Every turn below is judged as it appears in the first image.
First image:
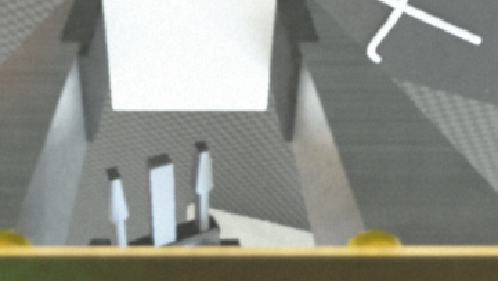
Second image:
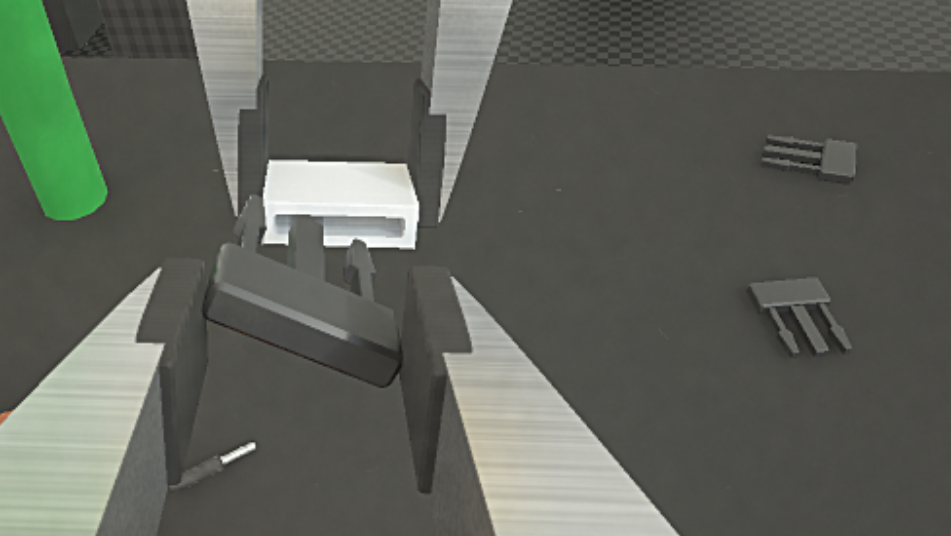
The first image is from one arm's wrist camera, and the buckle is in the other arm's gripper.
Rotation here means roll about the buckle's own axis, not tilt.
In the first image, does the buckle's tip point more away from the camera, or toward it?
Toward
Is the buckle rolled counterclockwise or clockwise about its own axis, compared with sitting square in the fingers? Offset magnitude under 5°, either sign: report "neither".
Counterclockwise
